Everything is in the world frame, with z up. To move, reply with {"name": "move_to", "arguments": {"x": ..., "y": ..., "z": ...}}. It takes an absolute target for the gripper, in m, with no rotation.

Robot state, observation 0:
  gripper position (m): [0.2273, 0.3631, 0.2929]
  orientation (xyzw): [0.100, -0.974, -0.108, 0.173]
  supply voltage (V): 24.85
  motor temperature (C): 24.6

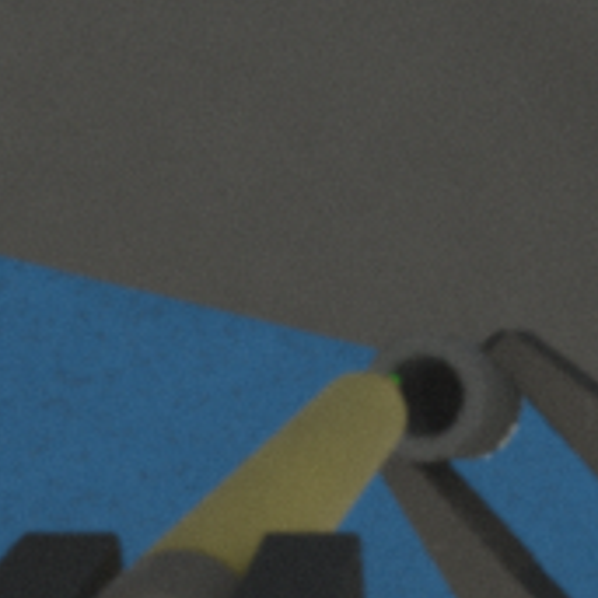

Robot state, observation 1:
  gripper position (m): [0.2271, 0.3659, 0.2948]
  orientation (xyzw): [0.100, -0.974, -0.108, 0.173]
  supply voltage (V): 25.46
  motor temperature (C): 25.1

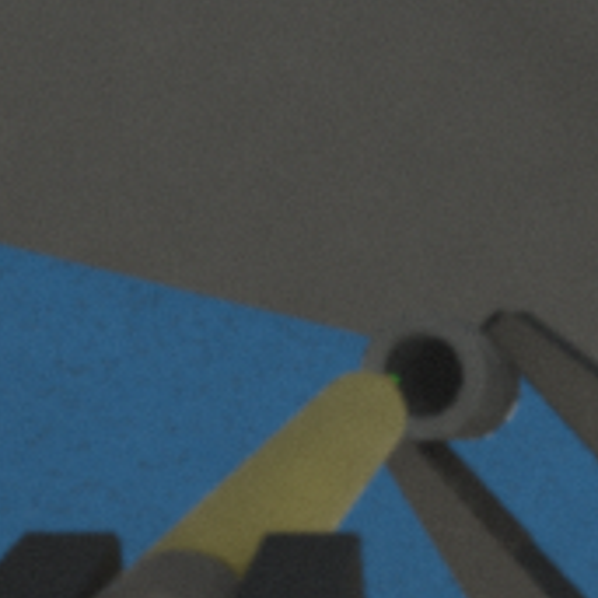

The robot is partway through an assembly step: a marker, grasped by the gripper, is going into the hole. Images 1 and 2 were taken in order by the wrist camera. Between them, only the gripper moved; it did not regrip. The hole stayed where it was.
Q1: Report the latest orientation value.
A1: [0.100, -0.974, -0.108, 0.173]
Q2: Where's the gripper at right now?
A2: [0.2271, 0.3659, 0.2948]
